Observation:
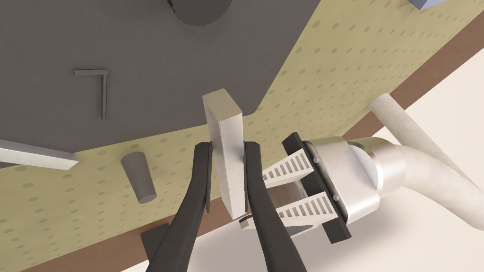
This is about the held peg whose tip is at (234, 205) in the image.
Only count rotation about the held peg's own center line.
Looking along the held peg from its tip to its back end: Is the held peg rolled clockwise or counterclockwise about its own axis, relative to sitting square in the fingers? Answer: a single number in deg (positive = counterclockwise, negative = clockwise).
-27
